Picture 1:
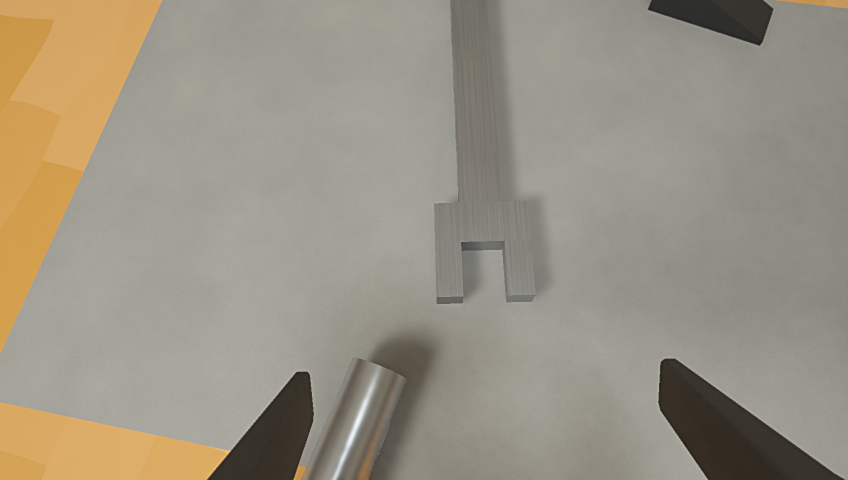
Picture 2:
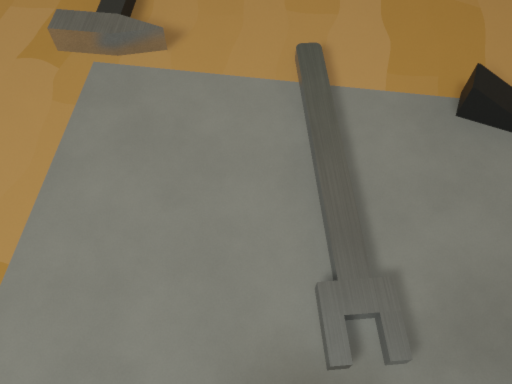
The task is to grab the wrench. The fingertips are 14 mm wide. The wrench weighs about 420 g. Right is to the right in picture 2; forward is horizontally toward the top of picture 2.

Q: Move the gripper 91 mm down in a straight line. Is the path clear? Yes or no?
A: No
